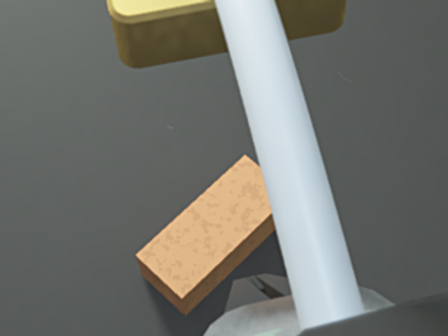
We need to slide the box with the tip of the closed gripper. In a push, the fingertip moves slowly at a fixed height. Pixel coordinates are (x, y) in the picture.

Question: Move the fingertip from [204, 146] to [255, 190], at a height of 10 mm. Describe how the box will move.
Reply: It slides, and turns clockwise by about 40° (seen from above).
